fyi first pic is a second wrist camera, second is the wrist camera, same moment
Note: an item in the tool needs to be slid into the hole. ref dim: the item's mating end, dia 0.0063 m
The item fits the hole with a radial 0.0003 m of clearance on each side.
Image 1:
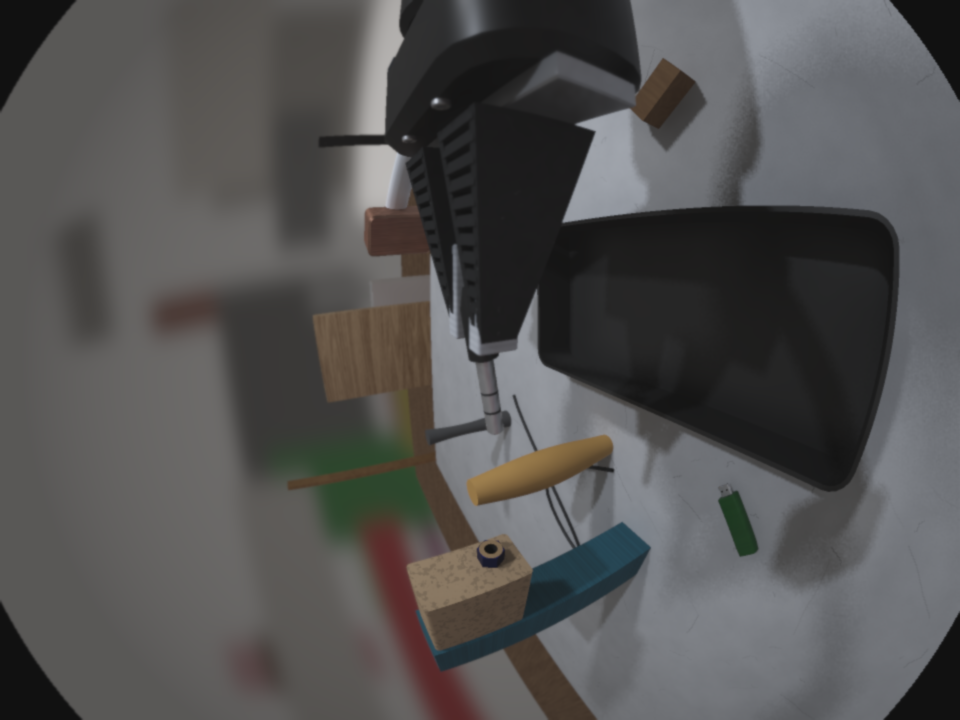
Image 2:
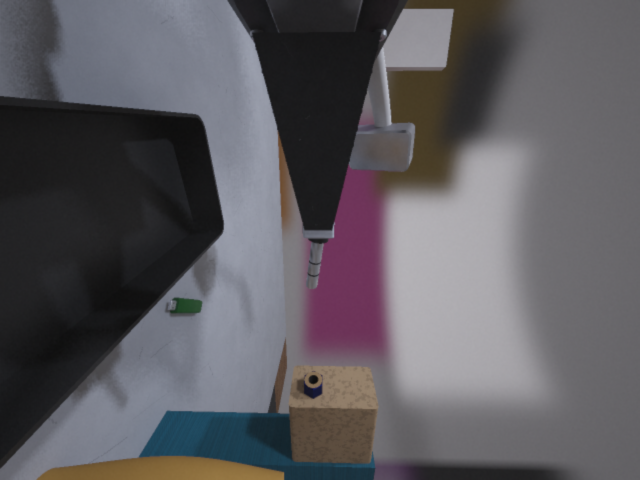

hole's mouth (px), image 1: (490, 548)
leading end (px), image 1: (495, 431)
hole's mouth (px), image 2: (313, 379)
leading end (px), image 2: (311, 286)
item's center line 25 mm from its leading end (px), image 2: (316, 247)
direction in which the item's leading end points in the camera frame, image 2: [-0.13, 0.89, 0.43]
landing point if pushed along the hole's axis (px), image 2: (312, 379)
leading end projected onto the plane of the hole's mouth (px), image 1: (492, 548)
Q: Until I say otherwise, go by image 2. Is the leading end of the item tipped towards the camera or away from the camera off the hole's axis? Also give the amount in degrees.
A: away, 6°
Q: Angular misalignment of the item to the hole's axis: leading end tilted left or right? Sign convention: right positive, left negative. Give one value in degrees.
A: -7
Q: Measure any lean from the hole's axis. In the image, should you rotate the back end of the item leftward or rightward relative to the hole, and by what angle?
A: Leftward, 7°
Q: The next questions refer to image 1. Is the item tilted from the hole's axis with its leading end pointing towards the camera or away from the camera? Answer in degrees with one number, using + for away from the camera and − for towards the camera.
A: -1
